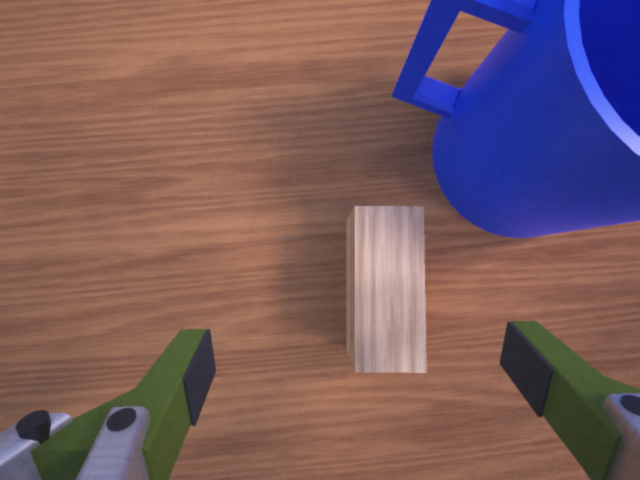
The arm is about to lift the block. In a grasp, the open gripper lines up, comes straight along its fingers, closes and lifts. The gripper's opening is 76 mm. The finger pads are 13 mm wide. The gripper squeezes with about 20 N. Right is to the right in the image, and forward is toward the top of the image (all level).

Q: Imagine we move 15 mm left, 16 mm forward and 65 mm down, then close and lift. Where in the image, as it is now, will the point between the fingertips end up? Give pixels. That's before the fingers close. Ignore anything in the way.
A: (308, 279)

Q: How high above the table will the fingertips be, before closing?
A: 15 mm

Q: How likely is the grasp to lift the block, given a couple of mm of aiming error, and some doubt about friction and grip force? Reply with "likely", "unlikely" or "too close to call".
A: unlikely
